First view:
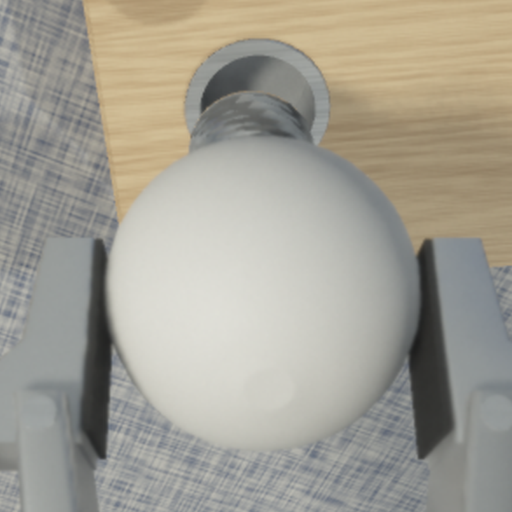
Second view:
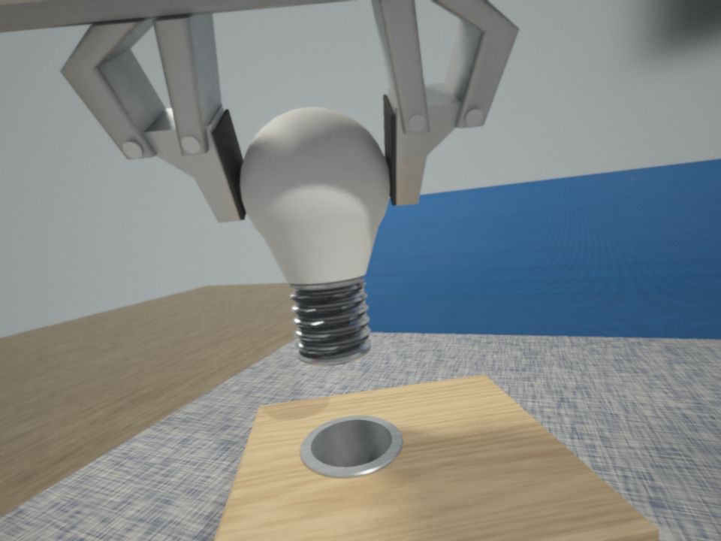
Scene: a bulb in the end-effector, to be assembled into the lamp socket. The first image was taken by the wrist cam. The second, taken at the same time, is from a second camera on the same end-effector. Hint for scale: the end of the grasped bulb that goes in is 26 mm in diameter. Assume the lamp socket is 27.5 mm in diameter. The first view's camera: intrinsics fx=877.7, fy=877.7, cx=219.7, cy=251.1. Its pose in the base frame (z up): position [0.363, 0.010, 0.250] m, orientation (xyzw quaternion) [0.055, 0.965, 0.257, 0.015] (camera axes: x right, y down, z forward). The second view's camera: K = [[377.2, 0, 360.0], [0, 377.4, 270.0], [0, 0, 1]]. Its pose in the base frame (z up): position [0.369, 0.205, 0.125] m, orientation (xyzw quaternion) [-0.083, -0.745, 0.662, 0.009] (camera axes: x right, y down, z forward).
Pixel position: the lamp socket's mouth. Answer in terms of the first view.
(257, 111)
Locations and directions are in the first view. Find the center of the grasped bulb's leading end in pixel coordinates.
(250, 147)
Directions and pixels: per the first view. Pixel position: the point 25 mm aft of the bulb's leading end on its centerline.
(254, 202)
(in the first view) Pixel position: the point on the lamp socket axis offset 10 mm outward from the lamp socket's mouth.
(259, 127)
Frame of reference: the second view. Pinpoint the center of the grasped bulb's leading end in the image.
(334, 352)
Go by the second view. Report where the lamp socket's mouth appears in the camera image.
(351, 440)
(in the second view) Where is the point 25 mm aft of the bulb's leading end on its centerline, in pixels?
(326, 279)
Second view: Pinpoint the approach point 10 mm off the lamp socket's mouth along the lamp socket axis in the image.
(348, 413)
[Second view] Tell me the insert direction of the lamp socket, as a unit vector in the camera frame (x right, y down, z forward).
[0.10, 0.99, 0.12]
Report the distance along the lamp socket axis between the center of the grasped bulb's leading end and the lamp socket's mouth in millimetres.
30 mm
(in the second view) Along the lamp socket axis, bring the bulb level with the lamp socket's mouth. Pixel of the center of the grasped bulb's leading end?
(343, 435)
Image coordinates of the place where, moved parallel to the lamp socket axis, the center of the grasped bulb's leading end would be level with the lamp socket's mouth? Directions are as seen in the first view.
(246, 97)
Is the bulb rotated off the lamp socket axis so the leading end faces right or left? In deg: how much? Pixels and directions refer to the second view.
0 deg
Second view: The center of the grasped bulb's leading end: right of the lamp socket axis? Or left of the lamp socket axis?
left
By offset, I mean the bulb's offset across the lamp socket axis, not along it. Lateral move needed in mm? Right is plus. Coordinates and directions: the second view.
2 mm
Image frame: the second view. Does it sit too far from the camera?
Yes.
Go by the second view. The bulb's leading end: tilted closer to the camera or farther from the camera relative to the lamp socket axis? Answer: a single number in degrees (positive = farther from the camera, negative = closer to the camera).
0
